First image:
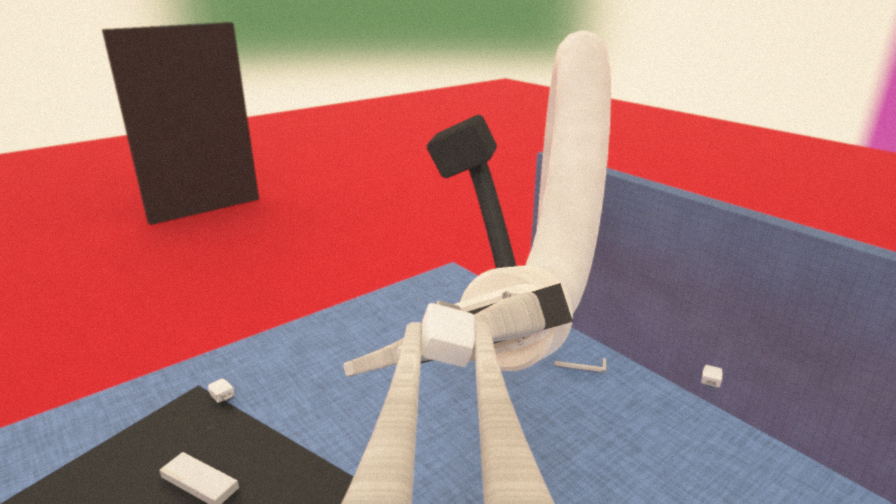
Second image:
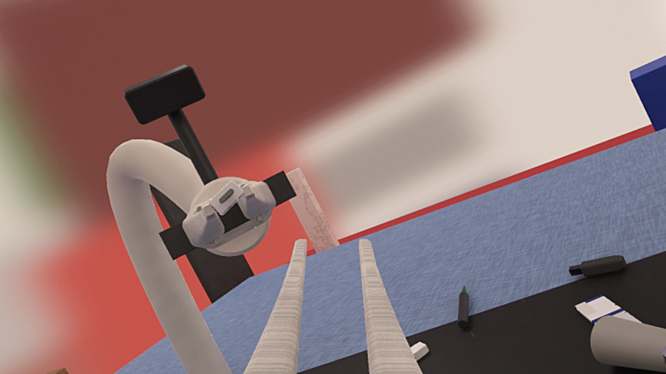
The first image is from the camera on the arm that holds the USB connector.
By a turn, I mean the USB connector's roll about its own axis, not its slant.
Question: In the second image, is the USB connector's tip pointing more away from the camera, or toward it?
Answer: toward
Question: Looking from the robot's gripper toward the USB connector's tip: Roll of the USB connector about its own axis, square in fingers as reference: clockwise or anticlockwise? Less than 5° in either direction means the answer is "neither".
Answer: clockwise
